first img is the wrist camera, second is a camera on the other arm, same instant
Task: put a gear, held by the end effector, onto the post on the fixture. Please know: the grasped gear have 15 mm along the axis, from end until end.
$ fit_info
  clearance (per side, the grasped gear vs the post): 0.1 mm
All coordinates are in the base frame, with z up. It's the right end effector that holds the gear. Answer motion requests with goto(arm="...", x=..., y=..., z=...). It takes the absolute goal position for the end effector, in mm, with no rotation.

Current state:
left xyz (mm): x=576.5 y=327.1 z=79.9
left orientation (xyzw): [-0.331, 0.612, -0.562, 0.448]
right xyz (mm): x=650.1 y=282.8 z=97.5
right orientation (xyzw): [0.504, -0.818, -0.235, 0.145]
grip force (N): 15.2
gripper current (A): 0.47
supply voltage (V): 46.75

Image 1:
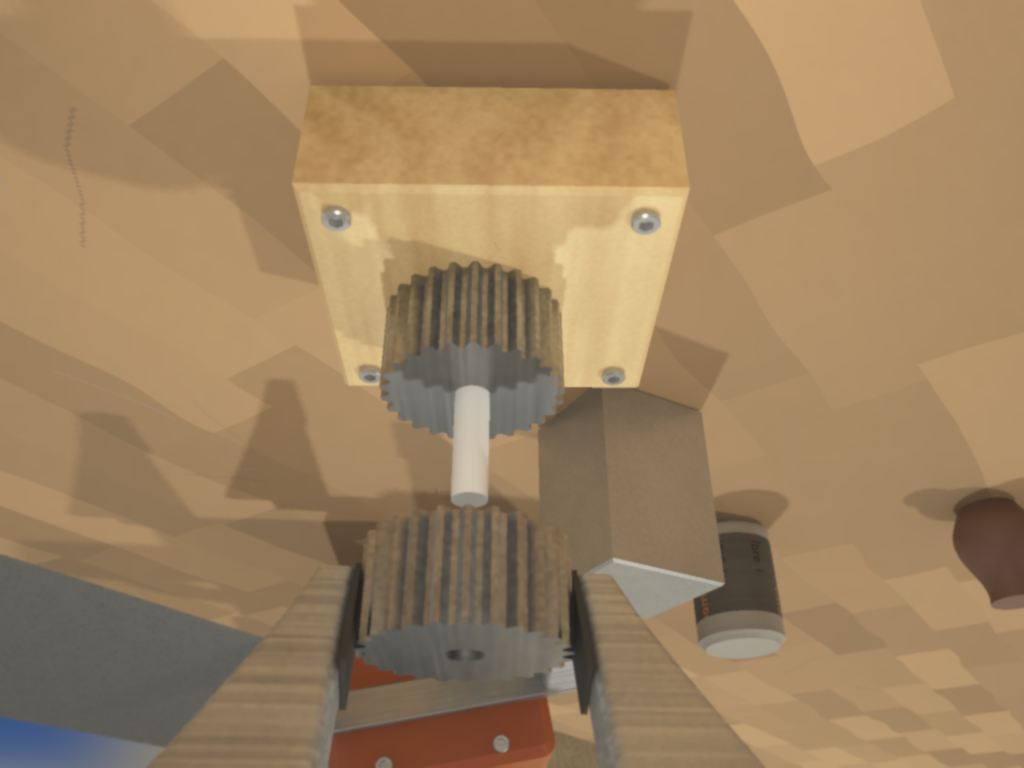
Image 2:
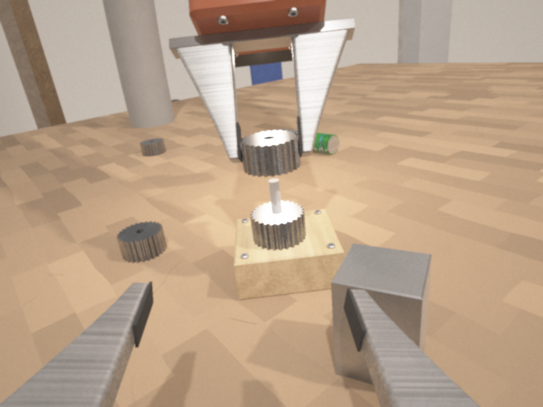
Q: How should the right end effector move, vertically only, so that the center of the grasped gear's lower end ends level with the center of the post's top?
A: goto(arm="right", x=650.1, y=282.8, z=90.1)

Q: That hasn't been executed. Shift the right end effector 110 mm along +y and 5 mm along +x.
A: goto(arm="right", x=655.1, y=392.8, z=97.5)
